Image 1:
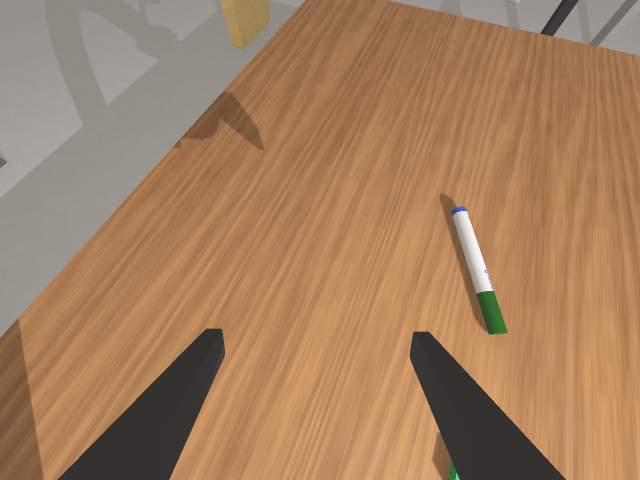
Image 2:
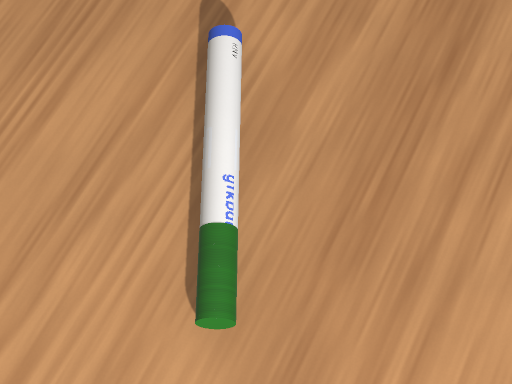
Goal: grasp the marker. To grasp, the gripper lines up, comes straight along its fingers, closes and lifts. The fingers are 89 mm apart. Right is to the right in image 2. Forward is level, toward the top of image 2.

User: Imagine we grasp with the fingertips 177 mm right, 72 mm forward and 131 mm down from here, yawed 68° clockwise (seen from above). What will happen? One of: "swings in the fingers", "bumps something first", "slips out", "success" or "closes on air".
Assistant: bumps something first
